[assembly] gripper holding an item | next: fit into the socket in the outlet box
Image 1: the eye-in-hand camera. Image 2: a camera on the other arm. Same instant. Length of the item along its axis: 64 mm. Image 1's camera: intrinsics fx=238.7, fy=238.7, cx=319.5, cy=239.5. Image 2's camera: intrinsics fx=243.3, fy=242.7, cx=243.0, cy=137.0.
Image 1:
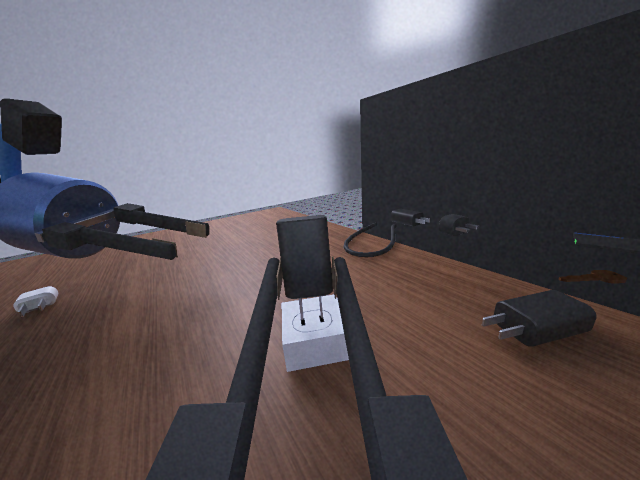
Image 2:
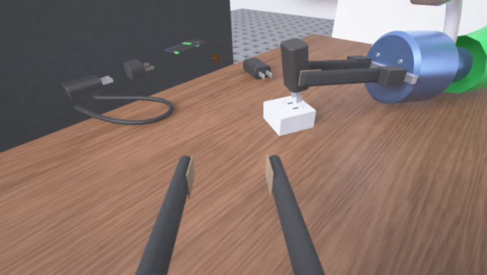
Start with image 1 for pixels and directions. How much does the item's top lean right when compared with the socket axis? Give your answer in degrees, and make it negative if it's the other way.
0
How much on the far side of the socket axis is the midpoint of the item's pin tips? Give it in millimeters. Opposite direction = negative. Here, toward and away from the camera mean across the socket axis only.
-4.4
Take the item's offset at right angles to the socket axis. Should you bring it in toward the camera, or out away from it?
Out away from it
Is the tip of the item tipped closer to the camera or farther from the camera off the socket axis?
closer
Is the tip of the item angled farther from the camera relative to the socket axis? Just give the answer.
no
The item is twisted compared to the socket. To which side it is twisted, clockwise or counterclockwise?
Clockwise
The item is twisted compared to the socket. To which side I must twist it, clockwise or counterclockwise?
Counterclockwise
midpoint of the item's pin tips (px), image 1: (312, 316)
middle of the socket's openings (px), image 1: (312, 320)
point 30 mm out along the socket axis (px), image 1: (308, 281)
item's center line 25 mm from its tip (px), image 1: (308, 280)
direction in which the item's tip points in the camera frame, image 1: [0.09, 0.98, 0.19]
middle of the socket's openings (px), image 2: (292, 105)
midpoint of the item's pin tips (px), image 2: (296, 100)
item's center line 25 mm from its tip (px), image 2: (295, 79)
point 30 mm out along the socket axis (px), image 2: (295, 81)
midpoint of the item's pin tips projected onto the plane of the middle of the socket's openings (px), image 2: (296, 104)
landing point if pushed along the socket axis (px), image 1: (312, 324)
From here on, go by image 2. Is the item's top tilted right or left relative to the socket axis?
left
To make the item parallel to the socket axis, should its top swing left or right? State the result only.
right
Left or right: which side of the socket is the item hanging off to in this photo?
right
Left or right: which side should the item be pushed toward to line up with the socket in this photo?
left
